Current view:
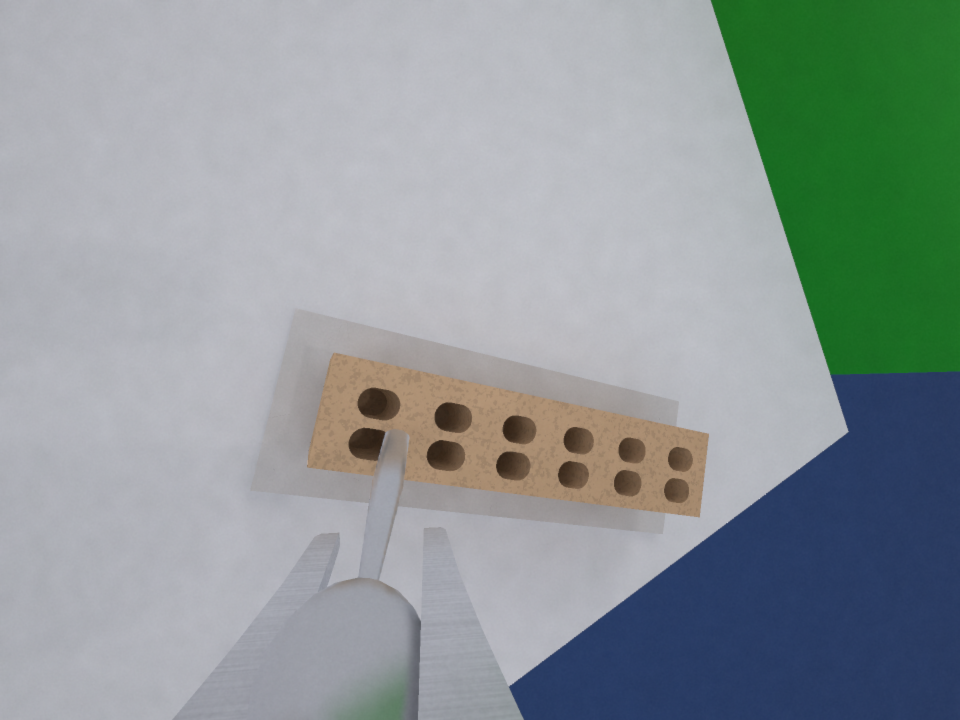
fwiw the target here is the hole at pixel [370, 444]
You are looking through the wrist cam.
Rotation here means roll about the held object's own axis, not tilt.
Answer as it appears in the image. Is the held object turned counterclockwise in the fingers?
No
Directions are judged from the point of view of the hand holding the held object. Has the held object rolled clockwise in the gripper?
Yes
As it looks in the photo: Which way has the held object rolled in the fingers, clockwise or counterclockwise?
Clockwise
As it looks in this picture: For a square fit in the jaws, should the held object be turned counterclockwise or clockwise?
Counterclockwise
